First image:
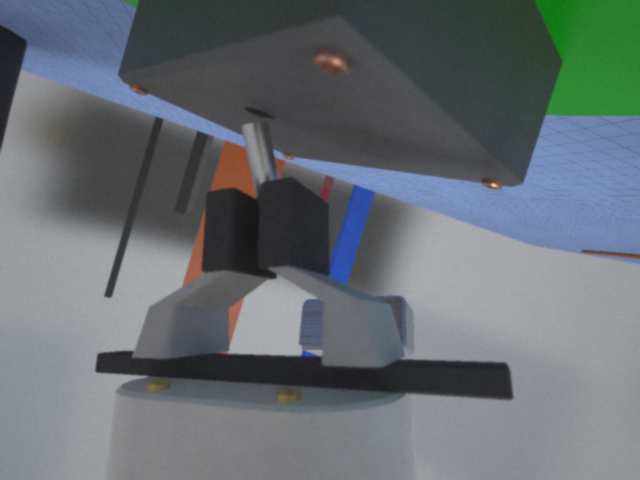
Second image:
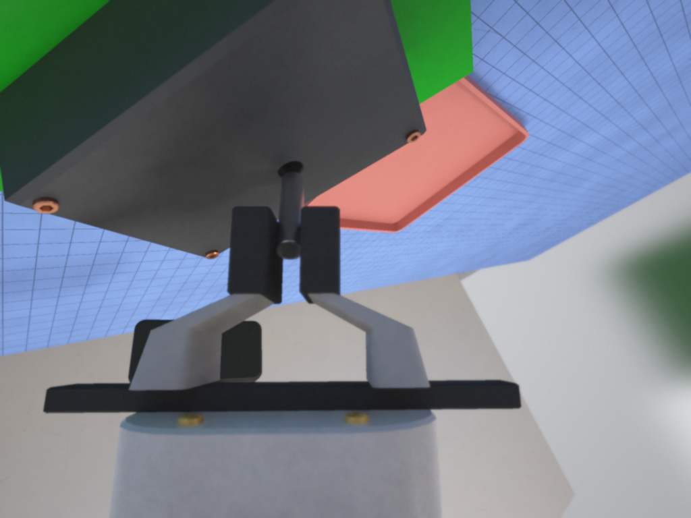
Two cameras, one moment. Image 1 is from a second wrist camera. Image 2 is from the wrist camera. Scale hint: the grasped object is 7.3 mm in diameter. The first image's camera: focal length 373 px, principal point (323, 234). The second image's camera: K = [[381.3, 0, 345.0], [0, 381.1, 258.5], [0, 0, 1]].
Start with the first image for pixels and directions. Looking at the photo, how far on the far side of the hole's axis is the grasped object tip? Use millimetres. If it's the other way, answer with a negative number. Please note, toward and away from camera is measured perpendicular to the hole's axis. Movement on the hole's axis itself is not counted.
-1.7

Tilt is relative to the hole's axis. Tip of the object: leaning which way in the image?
Left

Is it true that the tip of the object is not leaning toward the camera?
No

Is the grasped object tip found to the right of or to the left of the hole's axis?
left

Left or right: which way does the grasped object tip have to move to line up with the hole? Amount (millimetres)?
right, 0.6 mm
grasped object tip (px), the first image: (254, 123)
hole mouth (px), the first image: (259, 114)
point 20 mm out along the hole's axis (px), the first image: (238, 183)
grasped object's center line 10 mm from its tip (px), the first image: (262, 160)
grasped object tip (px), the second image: (293, 181)
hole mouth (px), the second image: (290, 170)
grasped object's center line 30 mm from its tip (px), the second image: (289, 245)
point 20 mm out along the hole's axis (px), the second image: (312, 222)
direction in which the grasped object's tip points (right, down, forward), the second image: [-0.07, -0.72, 0.69]
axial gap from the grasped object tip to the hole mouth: 3.1 mm
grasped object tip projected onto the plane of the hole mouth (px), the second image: (289, 173)
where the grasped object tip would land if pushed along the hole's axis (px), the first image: (257, 111)
